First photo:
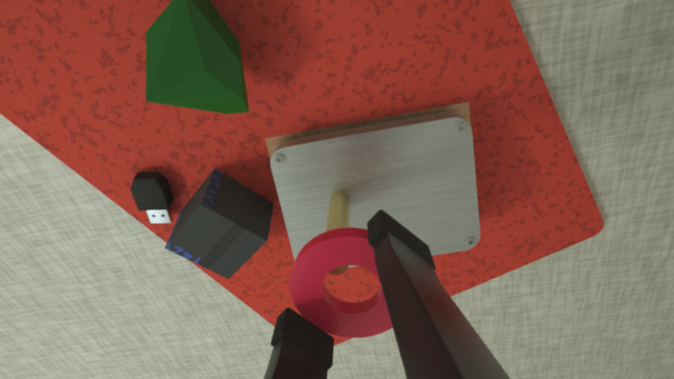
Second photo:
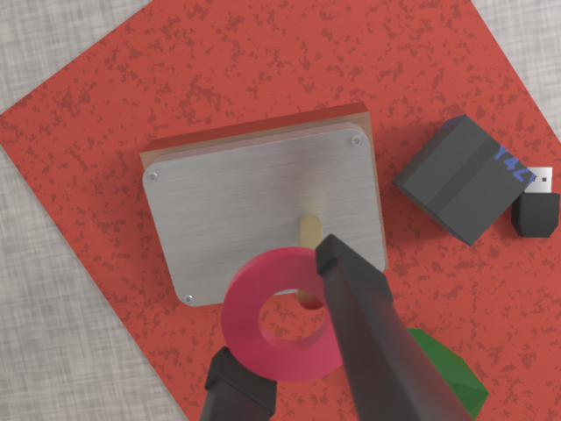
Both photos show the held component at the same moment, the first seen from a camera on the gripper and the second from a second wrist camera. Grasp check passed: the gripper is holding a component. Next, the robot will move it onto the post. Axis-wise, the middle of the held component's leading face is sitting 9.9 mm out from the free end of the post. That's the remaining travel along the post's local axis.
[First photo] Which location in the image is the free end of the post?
(335, 263)

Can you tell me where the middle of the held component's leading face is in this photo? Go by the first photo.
(352, 279)

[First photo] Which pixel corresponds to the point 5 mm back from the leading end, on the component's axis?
(351, 288)

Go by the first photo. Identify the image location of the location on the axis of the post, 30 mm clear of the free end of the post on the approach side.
(331, 312)

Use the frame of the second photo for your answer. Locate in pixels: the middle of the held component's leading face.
(292, 310)

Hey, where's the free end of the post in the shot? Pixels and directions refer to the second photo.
(312, 296)

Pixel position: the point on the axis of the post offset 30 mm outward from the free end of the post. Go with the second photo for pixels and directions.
(314, 352)

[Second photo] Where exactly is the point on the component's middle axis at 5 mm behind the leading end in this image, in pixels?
(292, 318)

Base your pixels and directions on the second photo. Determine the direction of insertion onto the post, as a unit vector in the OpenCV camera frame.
[0.04, -0.36, 0.93]

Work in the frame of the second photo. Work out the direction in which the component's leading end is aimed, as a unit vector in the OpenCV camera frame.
[-0.01, -0.30, 0.95]

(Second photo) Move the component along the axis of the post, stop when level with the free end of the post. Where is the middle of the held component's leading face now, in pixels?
(292, 294)

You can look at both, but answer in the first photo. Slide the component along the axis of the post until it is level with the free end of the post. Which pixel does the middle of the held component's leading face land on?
(352, 265)

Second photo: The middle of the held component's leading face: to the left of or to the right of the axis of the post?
Left

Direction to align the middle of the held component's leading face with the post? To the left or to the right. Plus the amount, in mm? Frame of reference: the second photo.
Right, 6.6 mm

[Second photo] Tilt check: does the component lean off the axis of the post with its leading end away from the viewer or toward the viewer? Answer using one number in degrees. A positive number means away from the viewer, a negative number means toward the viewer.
4

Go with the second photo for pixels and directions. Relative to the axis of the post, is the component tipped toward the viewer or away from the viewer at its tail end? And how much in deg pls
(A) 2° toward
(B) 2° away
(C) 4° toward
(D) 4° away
C

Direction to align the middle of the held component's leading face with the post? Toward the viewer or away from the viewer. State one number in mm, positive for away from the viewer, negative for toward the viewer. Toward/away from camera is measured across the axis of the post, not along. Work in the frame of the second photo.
0.7

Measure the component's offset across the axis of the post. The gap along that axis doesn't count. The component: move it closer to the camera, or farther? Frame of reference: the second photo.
Farther

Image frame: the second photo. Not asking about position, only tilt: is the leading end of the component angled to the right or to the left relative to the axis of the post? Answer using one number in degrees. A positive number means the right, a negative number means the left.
-3

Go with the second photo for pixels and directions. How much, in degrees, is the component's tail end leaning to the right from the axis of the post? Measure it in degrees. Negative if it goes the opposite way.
3

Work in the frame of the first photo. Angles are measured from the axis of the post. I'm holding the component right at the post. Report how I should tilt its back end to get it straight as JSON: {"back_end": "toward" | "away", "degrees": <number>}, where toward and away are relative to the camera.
{"back_end": "toward", "degrees": 4}

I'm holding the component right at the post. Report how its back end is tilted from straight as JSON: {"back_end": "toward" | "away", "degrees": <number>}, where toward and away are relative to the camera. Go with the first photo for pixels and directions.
{"back_end": "away", "degrees": 4}
